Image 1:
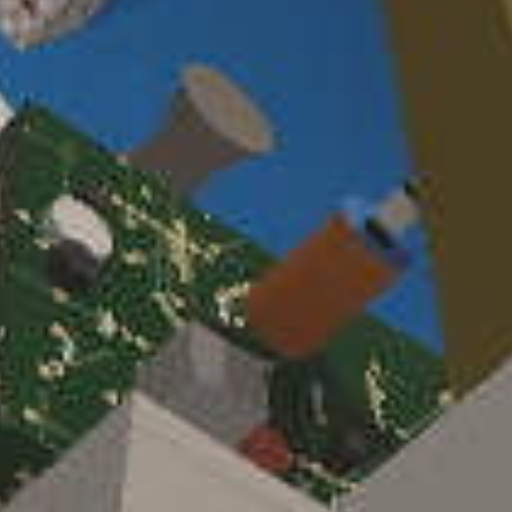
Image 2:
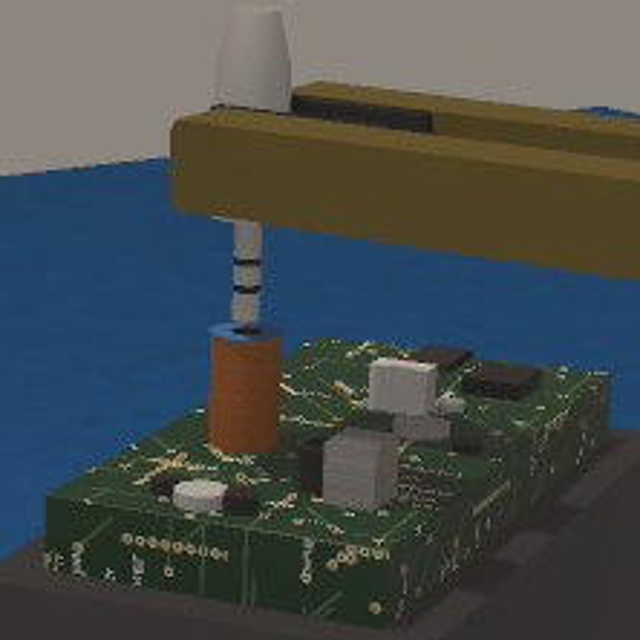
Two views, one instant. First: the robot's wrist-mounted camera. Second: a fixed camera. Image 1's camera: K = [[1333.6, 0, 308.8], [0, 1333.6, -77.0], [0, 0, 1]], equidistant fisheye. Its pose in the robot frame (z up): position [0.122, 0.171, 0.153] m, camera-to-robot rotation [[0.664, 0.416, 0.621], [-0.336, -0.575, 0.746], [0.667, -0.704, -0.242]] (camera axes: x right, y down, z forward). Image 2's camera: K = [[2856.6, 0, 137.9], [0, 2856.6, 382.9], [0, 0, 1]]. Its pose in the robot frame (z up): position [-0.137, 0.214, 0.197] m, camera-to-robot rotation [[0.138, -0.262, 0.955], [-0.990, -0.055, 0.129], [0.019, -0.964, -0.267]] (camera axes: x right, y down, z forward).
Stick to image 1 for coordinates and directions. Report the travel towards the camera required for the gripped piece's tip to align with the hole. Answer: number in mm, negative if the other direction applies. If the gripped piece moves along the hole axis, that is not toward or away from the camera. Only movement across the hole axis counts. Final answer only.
0

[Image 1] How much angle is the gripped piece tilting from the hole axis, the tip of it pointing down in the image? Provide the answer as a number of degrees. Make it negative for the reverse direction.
-0.3

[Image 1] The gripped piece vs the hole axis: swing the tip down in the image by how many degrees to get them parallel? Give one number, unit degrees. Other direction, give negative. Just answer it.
0.3
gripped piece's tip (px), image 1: [384, 223]
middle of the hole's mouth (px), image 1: [377, 233]
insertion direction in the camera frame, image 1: [-0.67, 0.70, 0.24]
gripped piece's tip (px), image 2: [245, 322]
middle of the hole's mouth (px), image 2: [246, 331]
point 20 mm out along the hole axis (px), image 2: [251, 179]
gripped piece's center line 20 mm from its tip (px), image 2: [250, 169]
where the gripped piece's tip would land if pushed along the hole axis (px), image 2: [245, 331]
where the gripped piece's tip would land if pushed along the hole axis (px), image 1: [376, 231]
